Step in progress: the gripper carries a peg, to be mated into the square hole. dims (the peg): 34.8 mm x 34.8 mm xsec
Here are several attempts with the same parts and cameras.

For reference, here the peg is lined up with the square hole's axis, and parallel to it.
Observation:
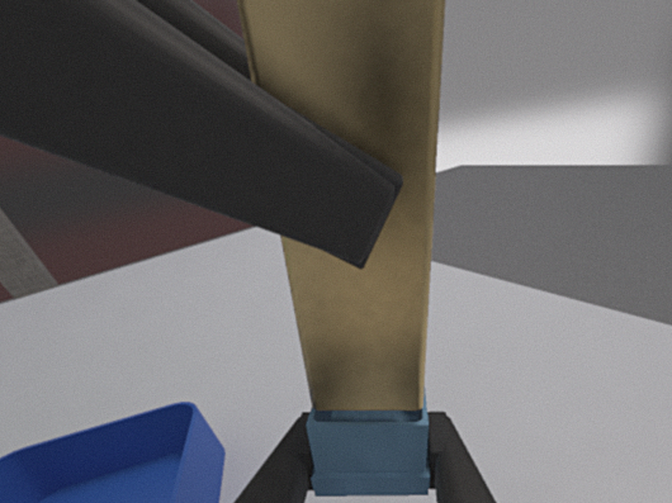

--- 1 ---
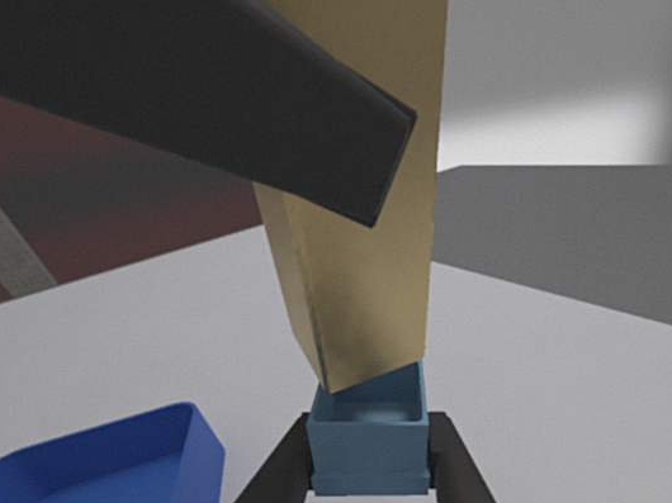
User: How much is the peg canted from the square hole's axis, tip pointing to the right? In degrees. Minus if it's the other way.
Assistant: 1

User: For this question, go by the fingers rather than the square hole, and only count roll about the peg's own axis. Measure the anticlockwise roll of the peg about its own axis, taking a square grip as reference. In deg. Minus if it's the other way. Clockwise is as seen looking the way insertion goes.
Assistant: 14

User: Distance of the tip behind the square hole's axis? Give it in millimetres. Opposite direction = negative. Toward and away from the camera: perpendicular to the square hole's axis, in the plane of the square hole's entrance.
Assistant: 5.8

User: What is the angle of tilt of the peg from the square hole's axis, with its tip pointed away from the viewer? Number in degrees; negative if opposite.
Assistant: 9

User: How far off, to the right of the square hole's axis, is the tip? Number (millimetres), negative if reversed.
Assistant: -3.9

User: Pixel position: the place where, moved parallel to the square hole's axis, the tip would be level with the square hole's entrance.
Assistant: (359, 378)

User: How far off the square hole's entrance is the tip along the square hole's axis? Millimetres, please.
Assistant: 14.0 mm

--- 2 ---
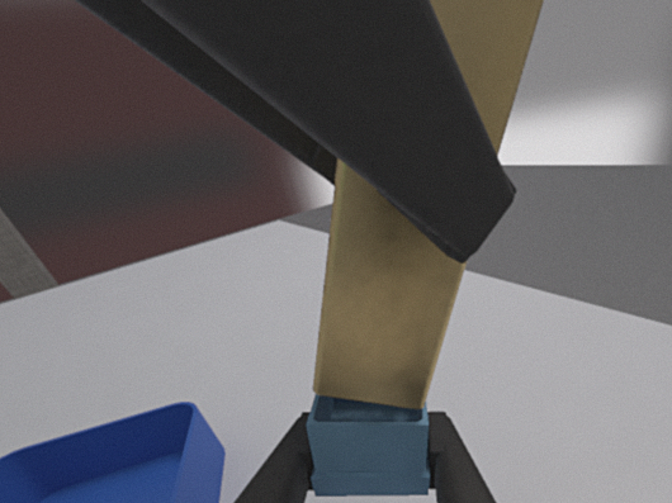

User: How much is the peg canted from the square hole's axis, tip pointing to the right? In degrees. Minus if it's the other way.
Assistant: -12

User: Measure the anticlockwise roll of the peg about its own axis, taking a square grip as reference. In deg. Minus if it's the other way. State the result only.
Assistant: -25

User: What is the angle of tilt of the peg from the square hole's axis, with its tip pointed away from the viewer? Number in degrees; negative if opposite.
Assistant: -5

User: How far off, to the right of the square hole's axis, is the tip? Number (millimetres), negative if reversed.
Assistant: -0.1

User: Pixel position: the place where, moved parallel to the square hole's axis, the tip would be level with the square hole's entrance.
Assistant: (371, 387)

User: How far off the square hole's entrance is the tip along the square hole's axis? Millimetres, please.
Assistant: 5.0 mm

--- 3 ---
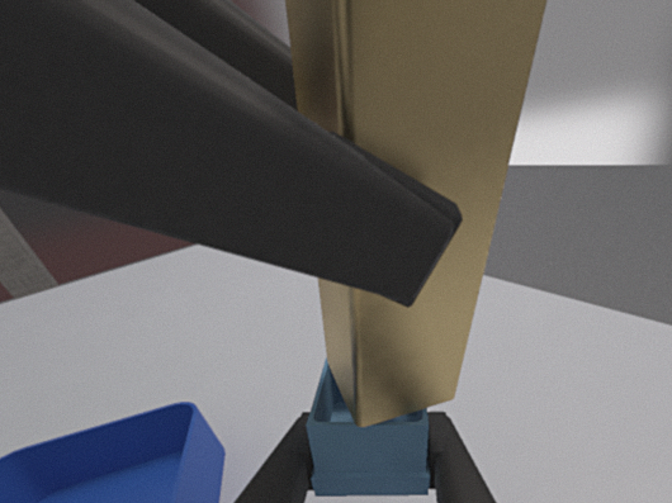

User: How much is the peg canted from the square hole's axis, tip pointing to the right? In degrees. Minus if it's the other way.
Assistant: -2

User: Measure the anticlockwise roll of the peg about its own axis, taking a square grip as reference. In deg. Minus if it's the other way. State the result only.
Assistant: 22

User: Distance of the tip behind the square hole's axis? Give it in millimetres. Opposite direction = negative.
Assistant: -0.8

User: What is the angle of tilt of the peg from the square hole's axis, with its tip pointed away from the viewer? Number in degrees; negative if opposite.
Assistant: 8

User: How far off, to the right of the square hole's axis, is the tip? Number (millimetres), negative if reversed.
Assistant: 6.2

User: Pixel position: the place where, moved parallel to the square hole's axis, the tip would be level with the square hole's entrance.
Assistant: (389, 388)

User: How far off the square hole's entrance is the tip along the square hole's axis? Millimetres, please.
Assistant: 4.1 mm

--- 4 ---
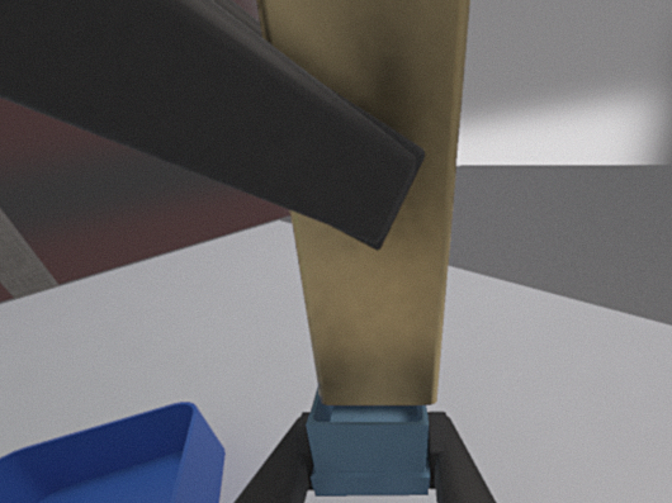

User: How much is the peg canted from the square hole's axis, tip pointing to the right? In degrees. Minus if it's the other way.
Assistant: 0

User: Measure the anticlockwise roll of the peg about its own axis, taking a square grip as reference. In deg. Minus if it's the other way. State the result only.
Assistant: 0

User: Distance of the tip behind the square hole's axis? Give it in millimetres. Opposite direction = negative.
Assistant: -3.6

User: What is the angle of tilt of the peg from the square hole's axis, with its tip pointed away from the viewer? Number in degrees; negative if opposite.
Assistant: -1

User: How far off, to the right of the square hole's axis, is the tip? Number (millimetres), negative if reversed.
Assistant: 3.5

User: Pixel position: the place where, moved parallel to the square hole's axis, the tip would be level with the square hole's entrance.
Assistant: (381, 393)

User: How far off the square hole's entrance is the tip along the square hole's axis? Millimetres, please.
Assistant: 8.3 mm

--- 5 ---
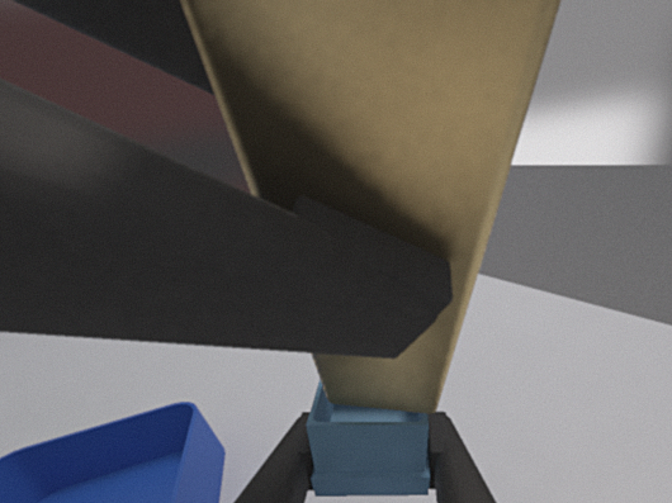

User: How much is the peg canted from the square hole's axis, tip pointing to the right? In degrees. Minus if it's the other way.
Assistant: 0

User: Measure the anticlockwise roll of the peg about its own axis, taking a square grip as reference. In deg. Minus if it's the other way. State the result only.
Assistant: -6

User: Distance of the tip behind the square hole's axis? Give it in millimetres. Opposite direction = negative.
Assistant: -0.6

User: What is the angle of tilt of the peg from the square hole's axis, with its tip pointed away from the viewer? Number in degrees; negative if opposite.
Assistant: 26

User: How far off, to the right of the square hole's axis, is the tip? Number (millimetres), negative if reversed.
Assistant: 6.0

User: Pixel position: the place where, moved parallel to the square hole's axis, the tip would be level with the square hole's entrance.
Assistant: (388, 388)

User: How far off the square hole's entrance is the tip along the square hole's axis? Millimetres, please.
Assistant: 10.9 mm

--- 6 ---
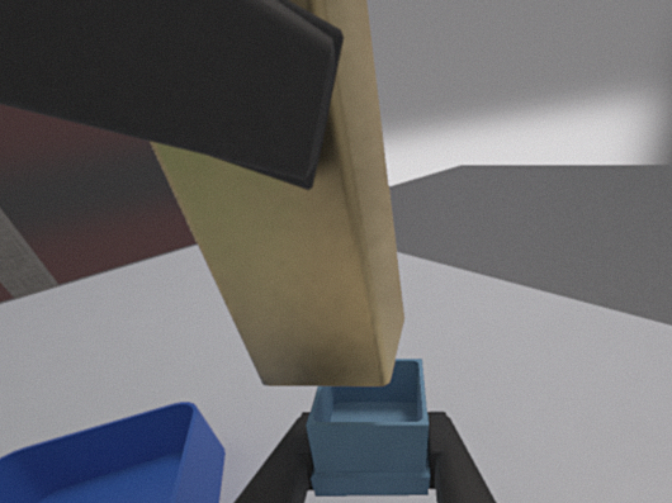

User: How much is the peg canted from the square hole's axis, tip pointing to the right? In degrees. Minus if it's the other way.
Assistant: 7

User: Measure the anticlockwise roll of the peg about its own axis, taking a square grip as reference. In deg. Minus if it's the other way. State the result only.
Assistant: -23

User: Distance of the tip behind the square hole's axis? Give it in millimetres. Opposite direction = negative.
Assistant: -9.4

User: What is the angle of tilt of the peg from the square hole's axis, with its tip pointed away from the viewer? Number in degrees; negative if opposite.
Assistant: 2

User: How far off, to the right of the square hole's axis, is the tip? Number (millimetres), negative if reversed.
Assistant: -8.8

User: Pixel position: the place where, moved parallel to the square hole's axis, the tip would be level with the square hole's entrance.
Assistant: (346, 407)

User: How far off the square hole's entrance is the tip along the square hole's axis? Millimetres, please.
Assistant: 22.1 mm

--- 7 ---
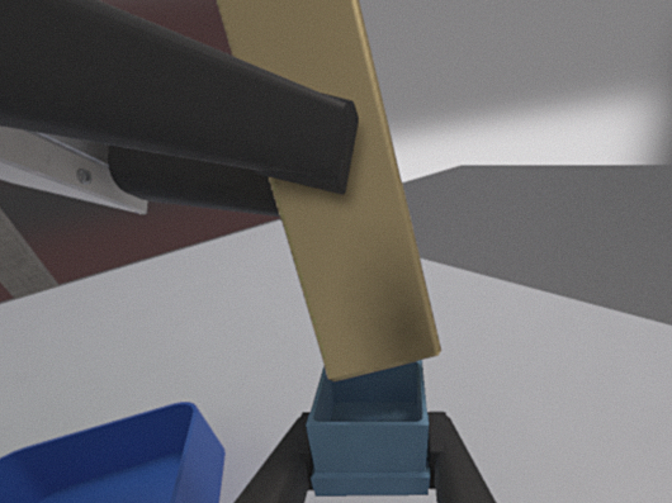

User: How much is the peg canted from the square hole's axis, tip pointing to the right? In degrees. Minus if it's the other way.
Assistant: 13

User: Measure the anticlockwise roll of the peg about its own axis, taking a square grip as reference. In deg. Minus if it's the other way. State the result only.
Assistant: 0

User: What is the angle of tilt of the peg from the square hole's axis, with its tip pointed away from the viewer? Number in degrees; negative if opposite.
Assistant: -28

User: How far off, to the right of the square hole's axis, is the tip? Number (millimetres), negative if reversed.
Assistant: 6.6

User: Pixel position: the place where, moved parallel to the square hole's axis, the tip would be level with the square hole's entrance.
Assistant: (390, 388)

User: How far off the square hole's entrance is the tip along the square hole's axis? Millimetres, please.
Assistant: 11.1 mm
